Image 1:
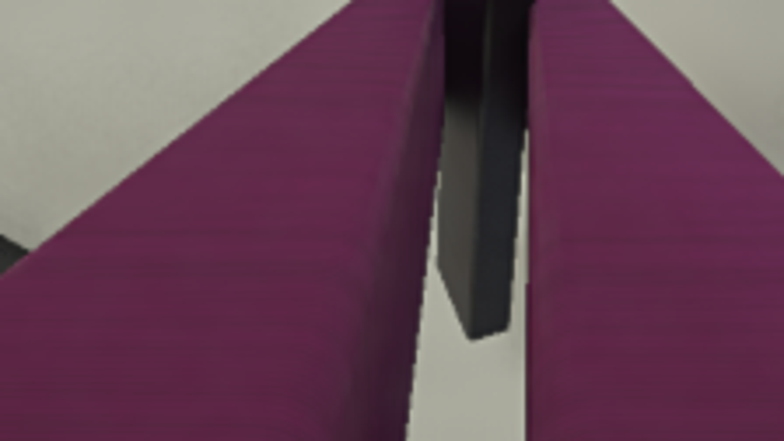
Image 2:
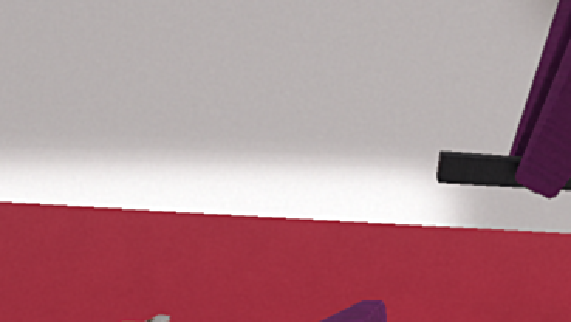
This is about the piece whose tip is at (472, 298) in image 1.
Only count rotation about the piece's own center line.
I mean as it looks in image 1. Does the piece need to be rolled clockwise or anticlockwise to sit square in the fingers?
clockwise
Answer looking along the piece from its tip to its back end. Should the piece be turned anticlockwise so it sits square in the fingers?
yes
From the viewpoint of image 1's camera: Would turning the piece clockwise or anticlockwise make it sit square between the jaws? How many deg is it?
22 degrees clockwise
